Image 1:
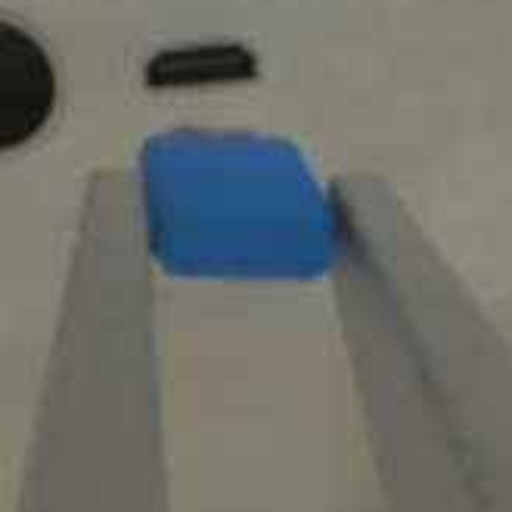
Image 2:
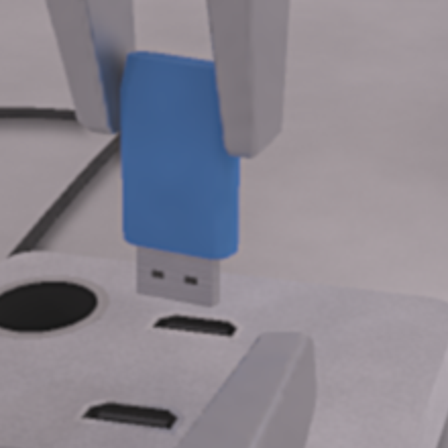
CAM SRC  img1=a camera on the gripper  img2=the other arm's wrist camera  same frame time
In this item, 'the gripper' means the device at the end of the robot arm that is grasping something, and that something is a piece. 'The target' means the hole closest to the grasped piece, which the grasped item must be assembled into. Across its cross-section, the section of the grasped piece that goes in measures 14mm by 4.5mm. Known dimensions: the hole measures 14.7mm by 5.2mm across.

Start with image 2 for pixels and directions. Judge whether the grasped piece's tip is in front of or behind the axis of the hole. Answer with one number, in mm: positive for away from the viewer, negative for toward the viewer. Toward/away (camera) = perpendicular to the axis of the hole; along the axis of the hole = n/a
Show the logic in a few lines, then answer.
Image 2: tip at (180, 297), hole at (197, 325)
Image 1: tip at (212, 143), hole at (200, 66)
Let g be the gap along the axis, d the offset away from image 2's camera, and s the offset to the right in image 2
s ≈ -2.3 mm
In image 2 it looks 5.0 mm out along the axis: 0.86 g + 0.5 d = 5.0
In image 1 it looks 10.0 mm out along the axis: 0.37 g - 0.88 d - 0.29 s = 10.0
Solving: g = 9.6 mm, d = -6.6 mm
Answer: -6.6
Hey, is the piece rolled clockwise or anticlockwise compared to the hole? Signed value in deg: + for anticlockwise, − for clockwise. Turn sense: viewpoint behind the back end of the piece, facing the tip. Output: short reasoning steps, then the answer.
Across its tip, its midline runs from (143, 290) to (218, 304)
Matched to the hole, that would run from (141, 291) to (220, 302)
So it's rolled about 7° clockwise
Answer: -7
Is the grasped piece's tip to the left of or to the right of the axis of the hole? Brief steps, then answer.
Tip at (180, 297), hole at (197, 325)
Gap along the axis ≈ 9.6 mm
Pushed straight in, it lands at (185, 345)
Its miss has a component of 13.4 px to the left
Scale that way ≈ 5.84 px/mm
Offset = 13.4 / 5.84 = 2.3 mm
Answer: Left
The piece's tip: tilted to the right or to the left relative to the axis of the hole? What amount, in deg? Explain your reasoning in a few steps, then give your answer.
Tip at (180, 297)
30 mm back along its center line: (180, 123)
If it were straight, that would be at (164, 131)
The difference has a component of 16.7 px to the right
At about 6.49 px/mm, that's 16.7 / 6.49 = 2.6 mm
Its back end leans asin(2.6 / 30) = 5° that way, so its tip points to the left
Answer: 5° left
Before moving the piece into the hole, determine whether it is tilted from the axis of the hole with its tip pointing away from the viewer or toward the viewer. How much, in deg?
9° toward
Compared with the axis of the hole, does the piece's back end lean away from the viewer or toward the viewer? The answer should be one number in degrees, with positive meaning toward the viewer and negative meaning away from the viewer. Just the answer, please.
-9
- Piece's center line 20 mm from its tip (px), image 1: (227, 189)
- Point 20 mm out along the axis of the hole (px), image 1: (211, 127)
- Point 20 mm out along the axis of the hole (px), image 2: (188, 224)
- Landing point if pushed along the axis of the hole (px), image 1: (207, 113)
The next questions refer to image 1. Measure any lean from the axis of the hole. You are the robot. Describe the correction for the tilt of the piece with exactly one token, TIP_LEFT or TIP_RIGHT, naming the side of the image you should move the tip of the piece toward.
TIP_RIGHT
